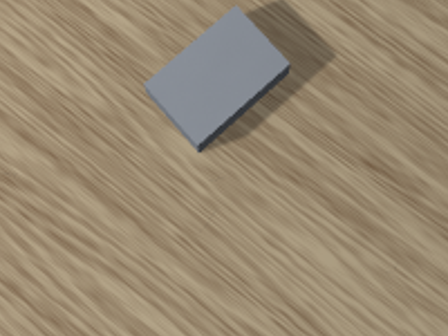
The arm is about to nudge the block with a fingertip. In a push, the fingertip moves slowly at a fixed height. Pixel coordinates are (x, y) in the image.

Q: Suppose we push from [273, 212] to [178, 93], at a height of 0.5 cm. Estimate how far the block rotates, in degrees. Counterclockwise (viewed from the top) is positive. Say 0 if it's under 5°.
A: -52
